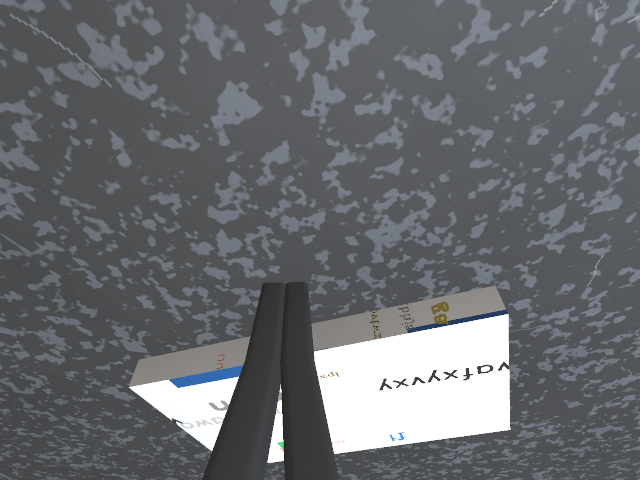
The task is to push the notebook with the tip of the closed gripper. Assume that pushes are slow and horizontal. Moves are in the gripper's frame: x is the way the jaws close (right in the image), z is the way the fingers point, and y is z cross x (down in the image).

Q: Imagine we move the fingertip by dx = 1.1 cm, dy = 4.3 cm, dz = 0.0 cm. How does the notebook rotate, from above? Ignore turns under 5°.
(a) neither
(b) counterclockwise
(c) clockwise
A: a

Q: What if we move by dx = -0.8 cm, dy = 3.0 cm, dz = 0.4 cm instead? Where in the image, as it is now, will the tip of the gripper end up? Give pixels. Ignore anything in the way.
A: (269, 340)

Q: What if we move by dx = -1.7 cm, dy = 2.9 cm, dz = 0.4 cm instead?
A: (245, 338)

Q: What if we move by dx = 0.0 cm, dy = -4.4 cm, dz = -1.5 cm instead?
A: (270, 216)
